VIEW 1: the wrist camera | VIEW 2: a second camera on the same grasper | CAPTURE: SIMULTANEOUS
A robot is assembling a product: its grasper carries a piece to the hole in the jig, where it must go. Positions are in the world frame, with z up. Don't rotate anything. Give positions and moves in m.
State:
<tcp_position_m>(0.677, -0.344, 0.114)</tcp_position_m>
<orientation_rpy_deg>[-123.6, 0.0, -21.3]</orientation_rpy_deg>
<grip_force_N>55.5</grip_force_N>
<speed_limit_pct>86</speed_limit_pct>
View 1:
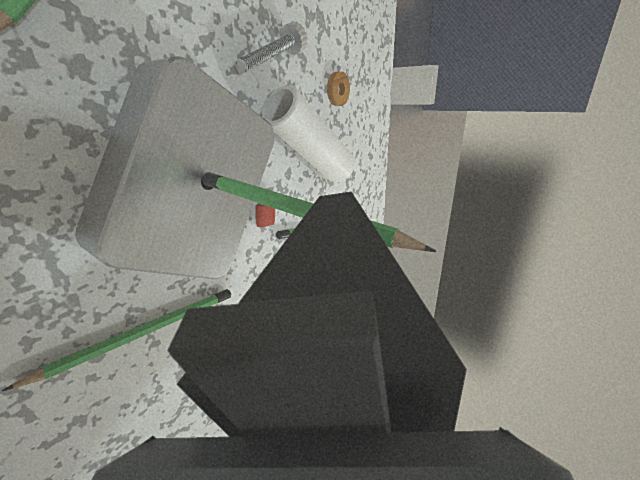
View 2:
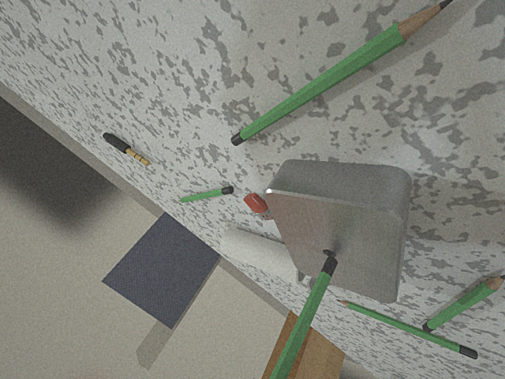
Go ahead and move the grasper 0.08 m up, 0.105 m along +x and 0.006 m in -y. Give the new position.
(0.782, -0.350, 0.194)
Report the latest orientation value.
[-123.6, 0.0, -21.3]
